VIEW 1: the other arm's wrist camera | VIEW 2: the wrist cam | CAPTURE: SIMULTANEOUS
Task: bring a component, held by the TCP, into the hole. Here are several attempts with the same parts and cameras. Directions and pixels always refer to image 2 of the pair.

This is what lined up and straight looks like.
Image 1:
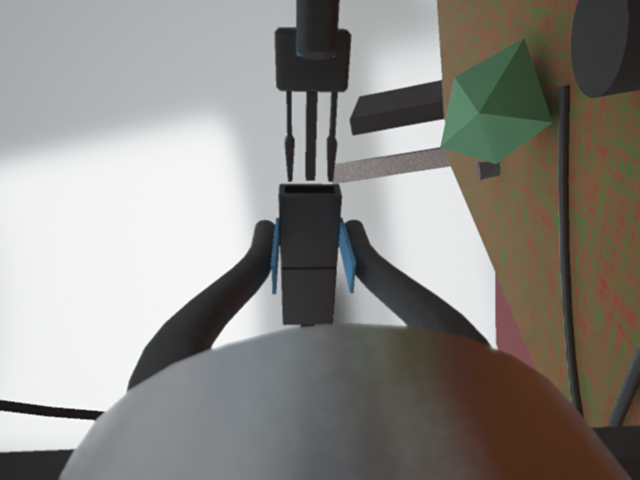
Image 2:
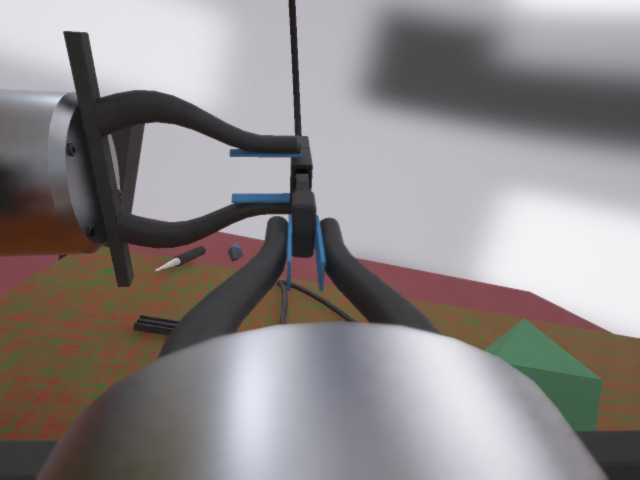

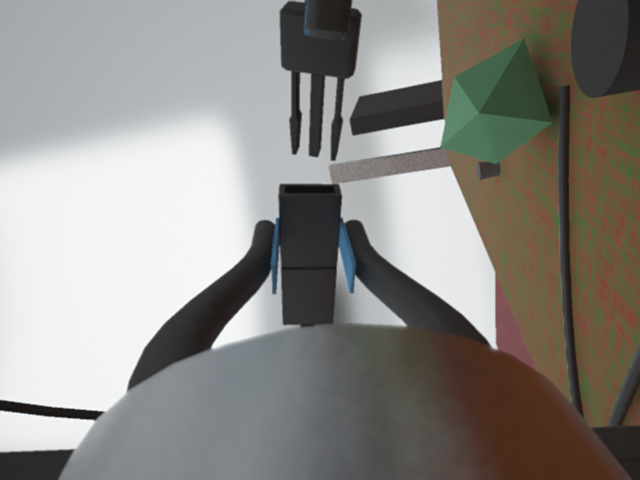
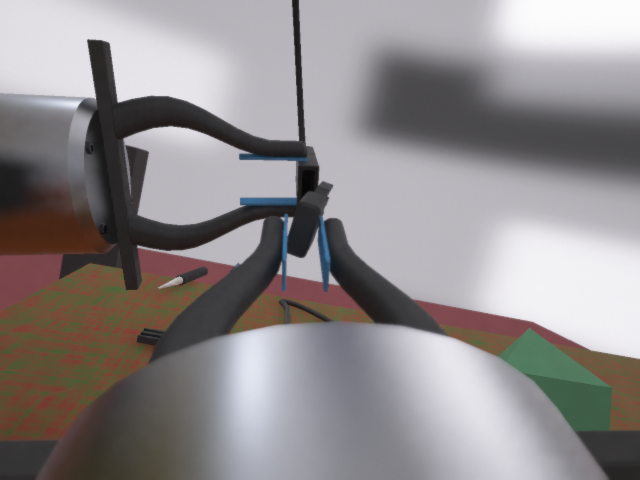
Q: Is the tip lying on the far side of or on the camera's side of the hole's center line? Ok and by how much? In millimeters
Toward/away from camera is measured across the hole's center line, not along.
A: 3.2 mm to the far side
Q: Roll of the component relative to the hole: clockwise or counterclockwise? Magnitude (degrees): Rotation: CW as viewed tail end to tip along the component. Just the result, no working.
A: 14° clockwise
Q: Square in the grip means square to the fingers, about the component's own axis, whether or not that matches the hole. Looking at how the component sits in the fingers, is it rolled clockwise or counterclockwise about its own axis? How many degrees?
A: 14° clockwise
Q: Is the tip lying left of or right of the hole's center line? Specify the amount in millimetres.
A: 5.8 mm right
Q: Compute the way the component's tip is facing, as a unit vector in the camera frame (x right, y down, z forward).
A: [0.18, -0.36, 0.91]

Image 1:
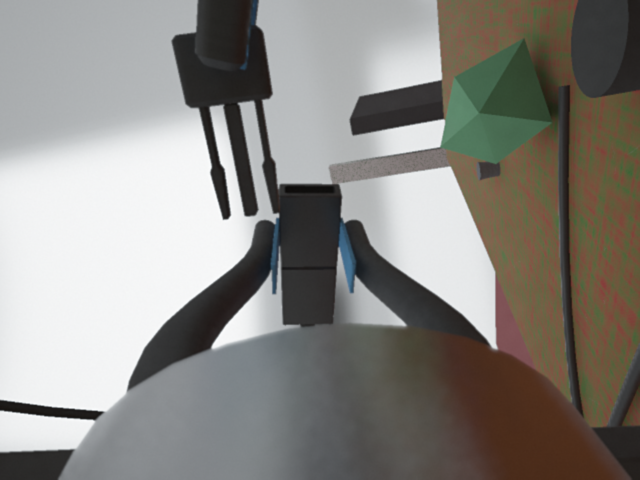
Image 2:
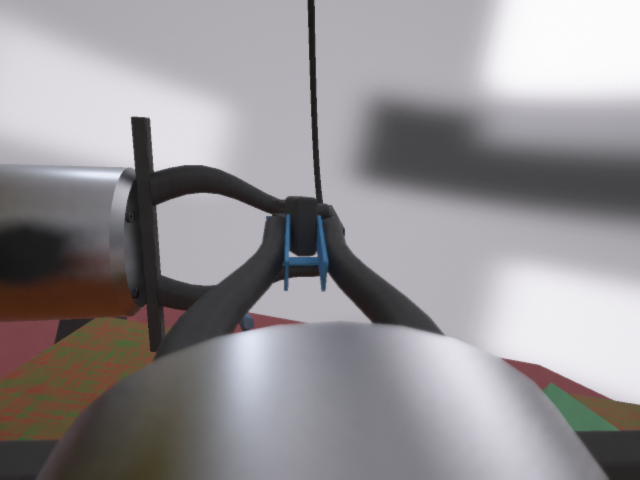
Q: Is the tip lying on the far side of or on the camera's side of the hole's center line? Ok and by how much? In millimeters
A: 21.2 mm to the camera's side
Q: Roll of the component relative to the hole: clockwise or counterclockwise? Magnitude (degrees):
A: 0°
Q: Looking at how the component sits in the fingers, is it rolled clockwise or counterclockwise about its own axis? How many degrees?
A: 1° counterclockwise
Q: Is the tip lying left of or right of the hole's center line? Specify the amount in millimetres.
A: 23.6 mm left
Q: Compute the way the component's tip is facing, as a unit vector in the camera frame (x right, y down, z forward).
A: [-0.34, -0.14, 0.93]

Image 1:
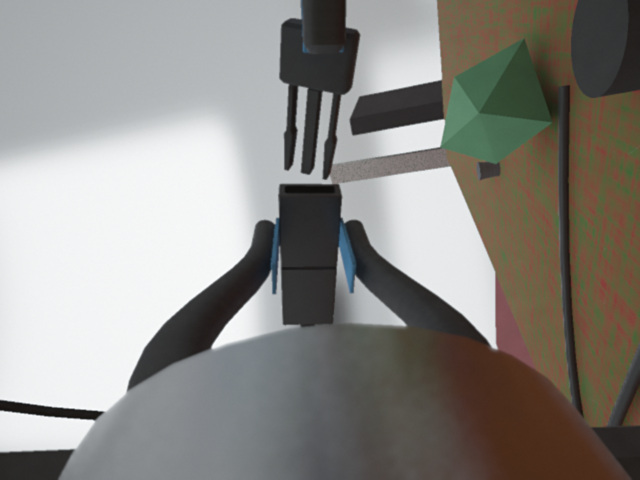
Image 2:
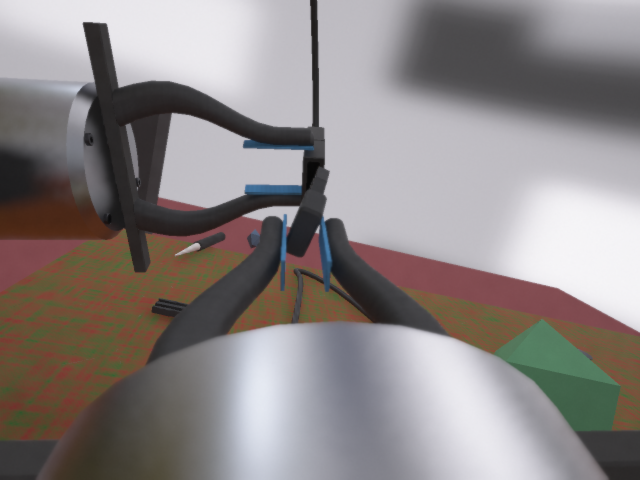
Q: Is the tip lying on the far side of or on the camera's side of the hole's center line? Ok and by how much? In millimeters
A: 0.8 mm to the camera's side
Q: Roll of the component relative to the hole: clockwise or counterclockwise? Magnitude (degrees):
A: 19° clockwise
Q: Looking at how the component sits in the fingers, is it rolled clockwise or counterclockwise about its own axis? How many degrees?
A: 18° clockwise
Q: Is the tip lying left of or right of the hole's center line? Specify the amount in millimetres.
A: 2.4 mm right
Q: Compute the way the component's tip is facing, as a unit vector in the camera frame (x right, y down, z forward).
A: [0.13, -0.53, 0.84]

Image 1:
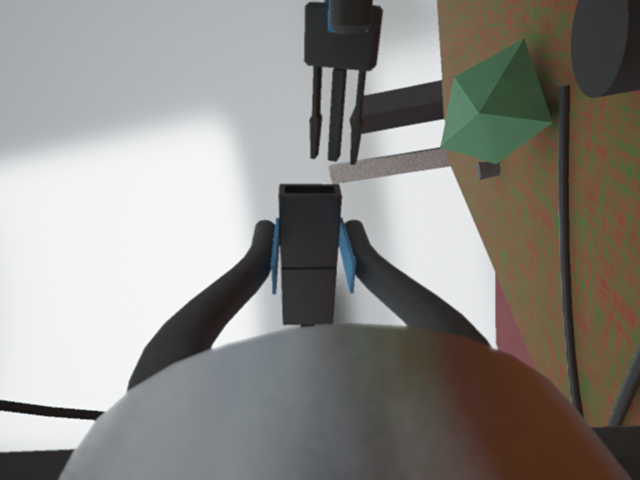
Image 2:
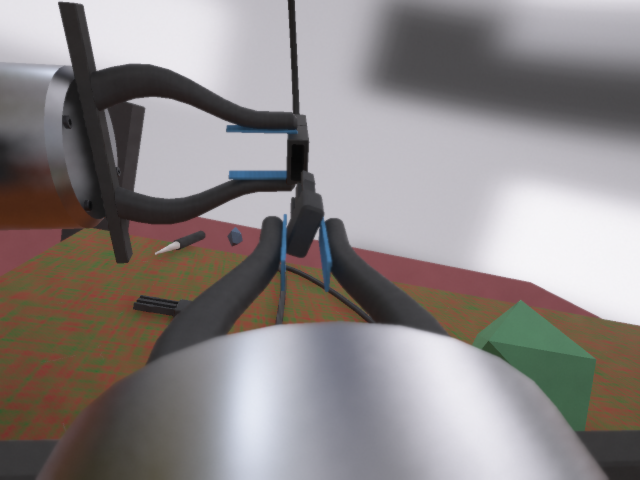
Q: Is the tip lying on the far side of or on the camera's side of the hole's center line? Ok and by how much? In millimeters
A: 7.9 mm to the far side
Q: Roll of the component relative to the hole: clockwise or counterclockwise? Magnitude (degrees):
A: 19° clockwise
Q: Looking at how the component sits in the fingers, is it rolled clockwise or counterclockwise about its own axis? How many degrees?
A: 18° clockwise
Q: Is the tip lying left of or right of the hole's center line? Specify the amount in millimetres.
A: 1.7 mm right
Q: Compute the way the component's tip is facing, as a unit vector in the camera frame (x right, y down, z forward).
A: [-0.06, -0.49, 0.87]

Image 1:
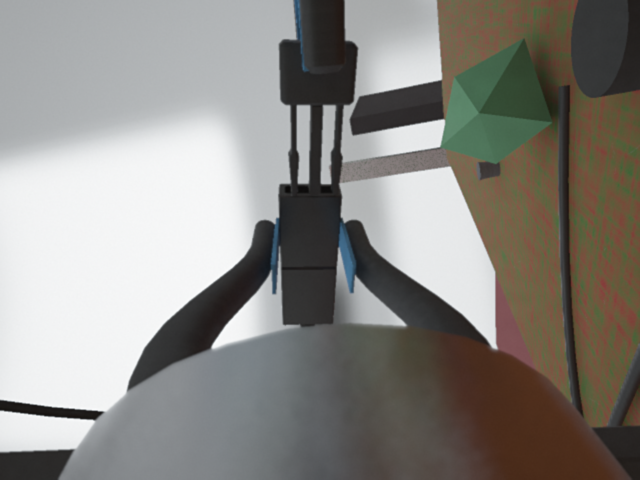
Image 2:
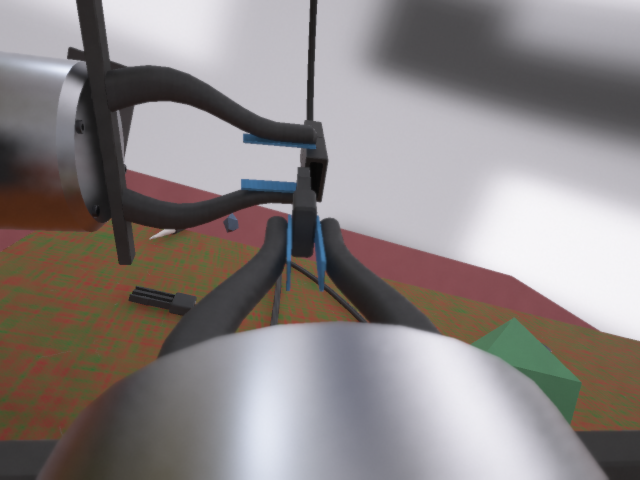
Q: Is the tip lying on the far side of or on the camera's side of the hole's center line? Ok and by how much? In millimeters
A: 0.3 mm to the far side
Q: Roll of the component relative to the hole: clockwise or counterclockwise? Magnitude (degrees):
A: 3° counterclockwise
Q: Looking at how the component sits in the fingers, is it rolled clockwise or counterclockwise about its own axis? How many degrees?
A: 1° clockwise
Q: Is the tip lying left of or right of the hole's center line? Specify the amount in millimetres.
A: 5.3 mm left
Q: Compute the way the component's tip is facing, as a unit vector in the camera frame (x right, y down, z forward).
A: [-0.05, -0.53, 0.84]
